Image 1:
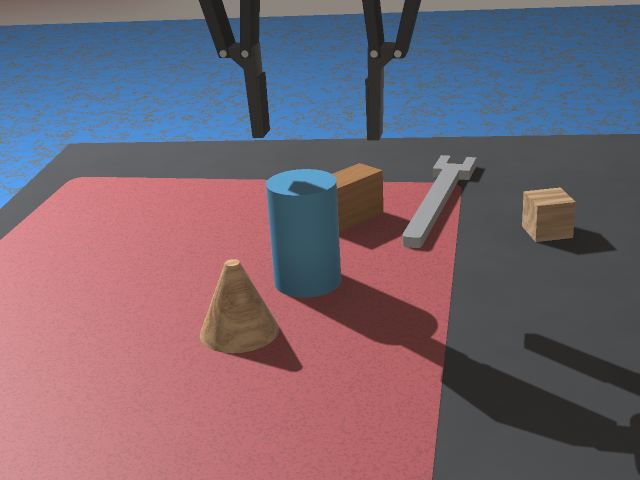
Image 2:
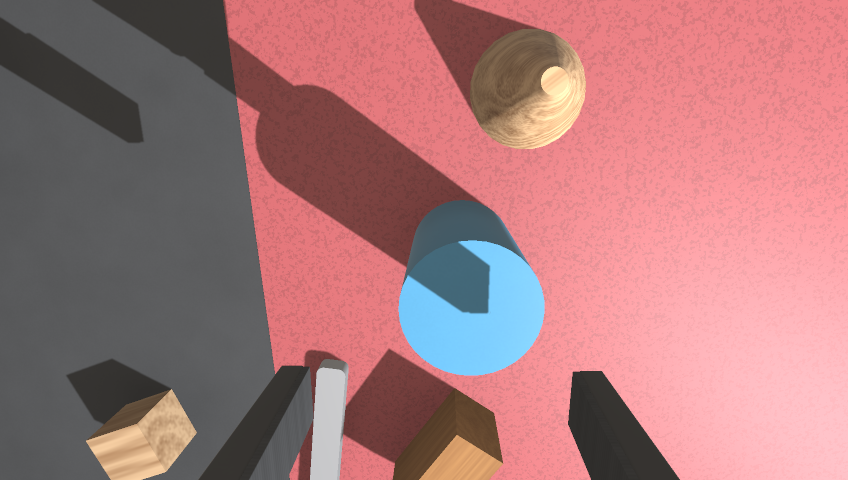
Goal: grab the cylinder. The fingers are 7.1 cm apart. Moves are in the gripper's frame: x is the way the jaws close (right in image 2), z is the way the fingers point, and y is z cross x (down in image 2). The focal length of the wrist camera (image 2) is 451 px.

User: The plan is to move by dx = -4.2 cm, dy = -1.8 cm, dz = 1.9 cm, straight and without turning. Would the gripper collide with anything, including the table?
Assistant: No
